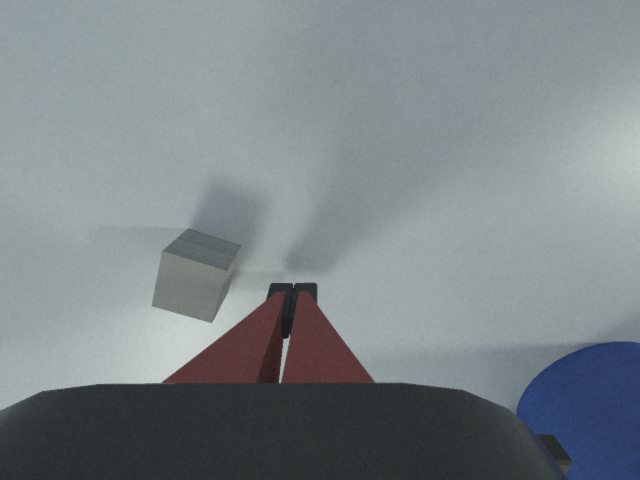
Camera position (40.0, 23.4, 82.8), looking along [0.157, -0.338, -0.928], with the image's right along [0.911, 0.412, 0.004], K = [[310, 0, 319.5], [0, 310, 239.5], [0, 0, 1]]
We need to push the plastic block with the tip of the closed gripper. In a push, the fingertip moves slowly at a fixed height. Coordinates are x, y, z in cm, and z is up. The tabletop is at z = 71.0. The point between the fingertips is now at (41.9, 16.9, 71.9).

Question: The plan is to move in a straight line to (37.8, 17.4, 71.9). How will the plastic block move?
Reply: It slides, and turns counterclockwise by about 50° (seen from above).
